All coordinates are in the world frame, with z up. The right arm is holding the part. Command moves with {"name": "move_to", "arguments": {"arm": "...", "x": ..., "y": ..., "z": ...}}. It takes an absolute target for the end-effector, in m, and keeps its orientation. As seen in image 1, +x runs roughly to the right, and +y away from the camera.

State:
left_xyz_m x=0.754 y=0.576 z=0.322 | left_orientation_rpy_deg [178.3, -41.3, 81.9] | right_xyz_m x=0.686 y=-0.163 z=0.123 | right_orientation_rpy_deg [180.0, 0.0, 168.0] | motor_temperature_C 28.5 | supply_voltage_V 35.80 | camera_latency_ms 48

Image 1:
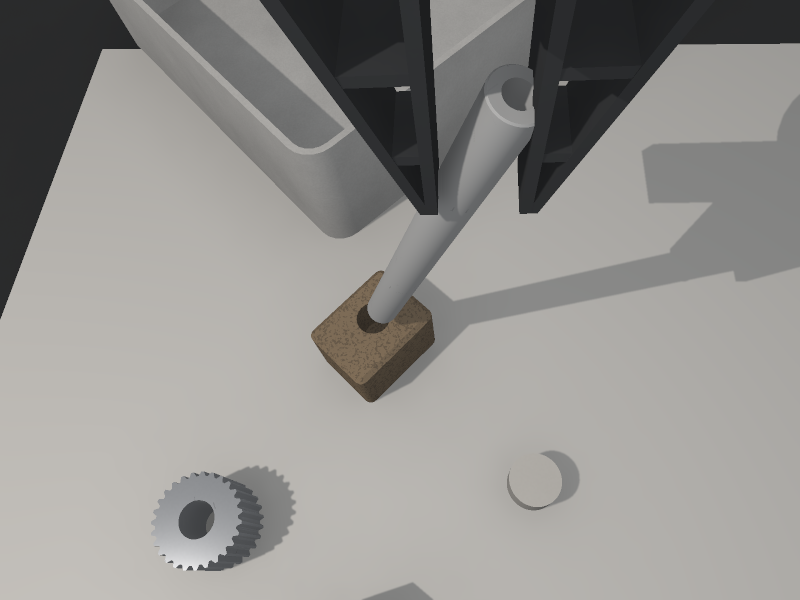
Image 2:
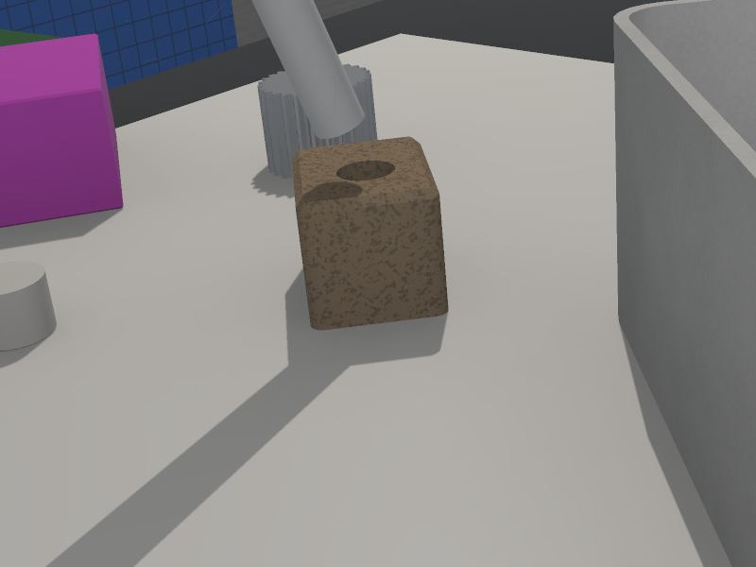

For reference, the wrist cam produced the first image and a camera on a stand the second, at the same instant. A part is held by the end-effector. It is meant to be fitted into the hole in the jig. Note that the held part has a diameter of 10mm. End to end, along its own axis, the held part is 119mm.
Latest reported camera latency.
48 ms

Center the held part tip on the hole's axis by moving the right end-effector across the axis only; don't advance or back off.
{"name": "move_to", "arguments": {"arm": "right", "x": 0.682, "y": -0.161, "z": 0.123}}

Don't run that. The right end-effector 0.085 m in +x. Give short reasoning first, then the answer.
Now at x=0.686 y=-0.163 z=0.123
Move by x=0.085 y=0.000 z=0.000
x: 0.686 + 0.085 = 0.771
y: -0.163 + 0.000 = -0.163
z: 0.123 + 0.000 = 0.123
Answer: {"name": "move_to", "arguments": {"arm": "right", "x": 0.771, "y": -0.163, "z": 0.123}}
